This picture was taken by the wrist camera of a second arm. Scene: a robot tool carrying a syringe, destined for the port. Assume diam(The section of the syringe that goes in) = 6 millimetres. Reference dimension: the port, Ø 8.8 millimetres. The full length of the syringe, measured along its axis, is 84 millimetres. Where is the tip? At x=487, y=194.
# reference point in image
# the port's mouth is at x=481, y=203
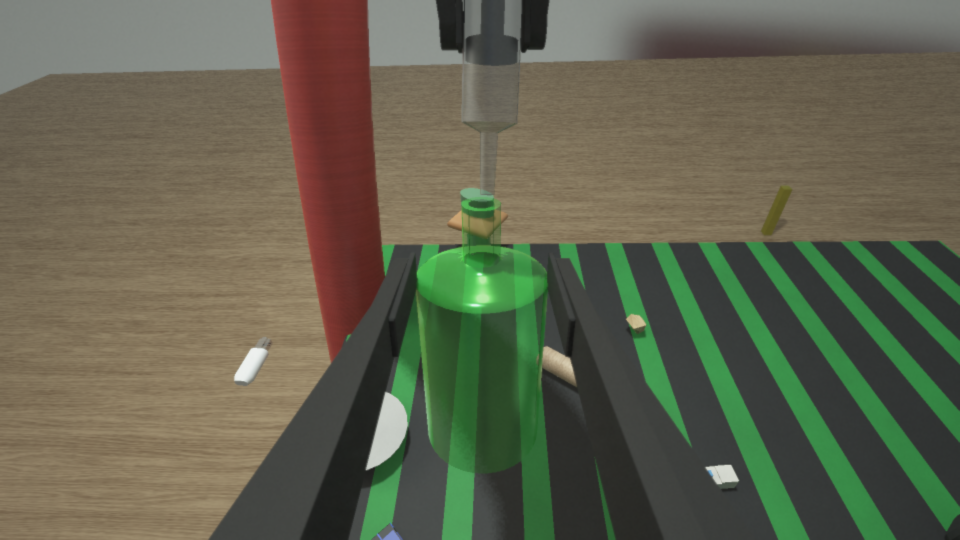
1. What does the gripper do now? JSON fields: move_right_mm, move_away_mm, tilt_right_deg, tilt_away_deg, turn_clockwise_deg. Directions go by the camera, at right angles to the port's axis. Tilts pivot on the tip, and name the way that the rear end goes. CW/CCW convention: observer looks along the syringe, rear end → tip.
{"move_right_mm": -2.0, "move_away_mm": -1.8, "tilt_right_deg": -2, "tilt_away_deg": -14, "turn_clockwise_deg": 0}
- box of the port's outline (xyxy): [468, 199, 494, 208]
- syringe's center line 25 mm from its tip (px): x=489, y=116
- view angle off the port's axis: 69°
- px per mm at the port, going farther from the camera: 1.1
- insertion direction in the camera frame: [0.01, 0.87, 0.49]
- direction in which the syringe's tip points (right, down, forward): [-0.03, 0.97, 0.26]
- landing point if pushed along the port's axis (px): x=487, y=201
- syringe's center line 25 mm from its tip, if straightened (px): x=487, y=117
